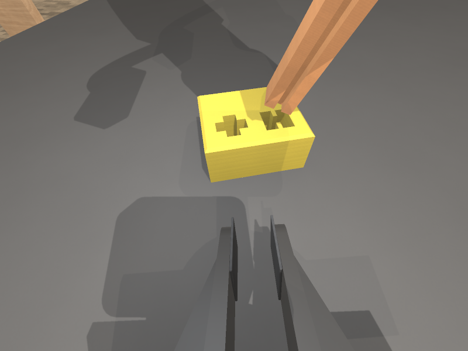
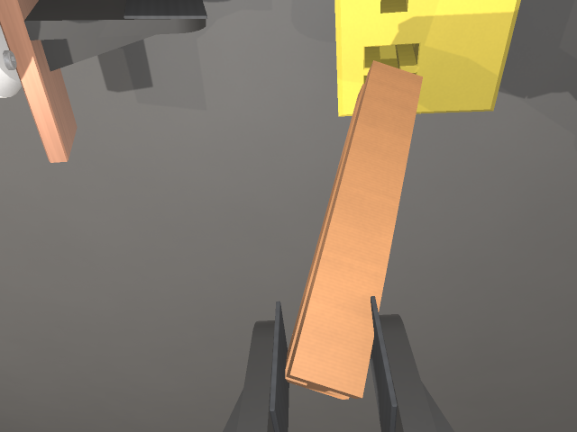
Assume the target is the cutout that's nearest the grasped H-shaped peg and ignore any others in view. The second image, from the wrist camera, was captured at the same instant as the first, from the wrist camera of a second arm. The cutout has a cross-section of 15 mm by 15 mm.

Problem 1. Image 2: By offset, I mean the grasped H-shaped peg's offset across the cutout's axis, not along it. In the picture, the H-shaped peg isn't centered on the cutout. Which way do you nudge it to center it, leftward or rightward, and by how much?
Rightward, 0.9 mm
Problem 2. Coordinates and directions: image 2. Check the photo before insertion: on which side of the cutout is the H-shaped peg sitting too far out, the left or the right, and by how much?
The left, 0.9 mm
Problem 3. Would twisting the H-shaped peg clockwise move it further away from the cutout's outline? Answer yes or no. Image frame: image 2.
Yes
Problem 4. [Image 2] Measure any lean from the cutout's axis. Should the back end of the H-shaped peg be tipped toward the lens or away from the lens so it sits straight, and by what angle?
Toward the lens, 15°
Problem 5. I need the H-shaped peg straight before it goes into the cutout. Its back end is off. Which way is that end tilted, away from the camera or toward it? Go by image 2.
Away from the camera.
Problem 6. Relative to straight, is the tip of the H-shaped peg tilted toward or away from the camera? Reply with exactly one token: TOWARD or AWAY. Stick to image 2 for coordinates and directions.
TOWARD
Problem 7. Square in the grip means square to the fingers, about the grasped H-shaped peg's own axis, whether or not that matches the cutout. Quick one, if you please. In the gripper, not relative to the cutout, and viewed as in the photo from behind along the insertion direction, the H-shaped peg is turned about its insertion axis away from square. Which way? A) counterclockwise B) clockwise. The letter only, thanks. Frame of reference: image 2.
B
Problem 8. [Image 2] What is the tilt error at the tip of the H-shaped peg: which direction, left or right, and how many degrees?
Right, 14°
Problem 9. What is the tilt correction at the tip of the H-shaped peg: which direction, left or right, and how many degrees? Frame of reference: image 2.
Left, 14°
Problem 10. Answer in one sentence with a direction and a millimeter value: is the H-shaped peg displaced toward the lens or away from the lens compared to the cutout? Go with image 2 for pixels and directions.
It is displaced 1.5 mm toward the lens.
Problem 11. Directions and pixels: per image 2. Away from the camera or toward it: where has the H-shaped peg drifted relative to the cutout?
Toward it
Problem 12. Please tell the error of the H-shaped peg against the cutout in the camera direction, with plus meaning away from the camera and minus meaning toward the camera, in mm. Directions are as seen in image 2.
-1.5 mm
